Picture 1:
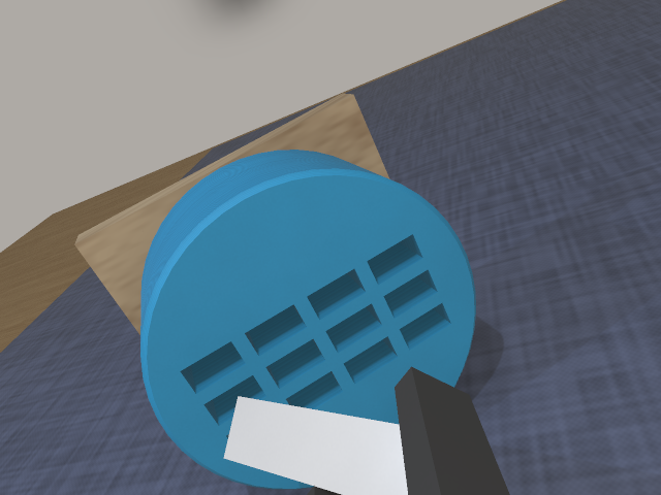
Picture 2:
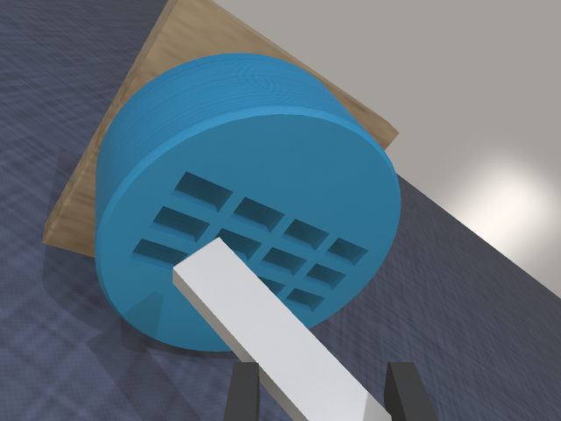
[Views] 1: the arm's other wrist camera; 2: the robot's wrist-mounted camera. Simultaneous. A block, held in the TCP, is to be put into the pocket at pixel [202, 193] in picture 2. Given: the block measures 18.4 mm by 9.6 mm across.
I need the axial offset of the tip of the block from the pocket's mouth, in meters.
0.0213 m

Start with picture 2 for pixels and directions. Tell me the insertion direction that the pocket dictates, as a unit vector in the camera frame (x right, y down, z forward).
[-0.29, -0.59, 0.75]

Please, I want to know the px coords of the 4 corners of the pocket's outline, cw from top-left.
[186, 171], [233, 191], [217, 213], [170, 194]

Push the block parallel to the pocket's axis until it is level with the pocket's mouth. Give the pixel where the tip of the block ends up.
[185, 219]

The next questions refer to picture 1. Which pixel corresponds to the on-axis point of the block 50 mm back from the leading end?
[366, 458]

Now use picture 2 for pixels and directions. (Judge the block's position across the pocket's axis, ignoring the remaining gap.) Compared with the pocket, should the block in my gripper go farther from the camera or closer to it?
It should go closer to the camera.

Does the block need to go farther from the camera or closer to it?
Closer to the camera, by 9.2 mm.

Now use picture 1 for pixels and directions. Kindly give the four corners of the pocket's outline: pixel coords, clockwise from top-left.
[180, 371], [231, 341], [246, 364], [196, 394]

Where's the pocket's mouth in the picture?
[213, 367]

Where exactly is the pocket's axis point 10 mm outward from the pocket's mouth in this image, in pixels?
[217, 382]

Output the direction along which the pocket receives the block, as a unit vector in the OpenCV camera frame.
[-0.31, -0.28, 0.91]

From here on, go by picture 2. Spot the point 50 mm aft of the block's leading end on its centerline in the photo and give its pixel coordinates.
[303, 377]

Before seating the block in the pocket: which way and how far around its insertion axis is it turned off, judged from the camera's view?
counterclockwise 35°

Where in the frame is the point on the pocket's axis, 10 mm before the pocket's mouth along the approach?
[207, 210]

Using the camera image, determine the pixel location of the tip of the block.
[195, 258]

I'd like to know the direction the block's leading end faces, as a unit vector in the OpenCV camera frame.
[-0.69, -0.65, 0.31]

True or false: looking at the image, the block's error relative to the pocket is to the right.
False

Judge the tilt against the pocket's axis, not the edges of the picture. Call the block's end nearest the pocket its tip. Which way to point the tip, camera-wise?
Away from the camera.

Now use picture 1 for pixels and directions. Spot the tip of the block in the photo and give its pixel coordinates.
[241, 428]

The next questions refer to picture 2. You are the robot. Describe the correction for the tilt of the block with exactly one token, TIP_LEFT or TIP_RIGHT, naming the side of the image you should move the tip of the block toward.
TIP_RIGHT

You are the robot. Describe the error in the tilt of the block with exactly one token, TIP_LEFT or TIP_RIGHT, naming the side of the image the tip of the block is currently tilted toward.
TIP_LEFT

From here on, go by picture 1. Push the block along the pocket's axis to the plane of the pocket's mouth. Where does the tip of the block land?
[231, 392]
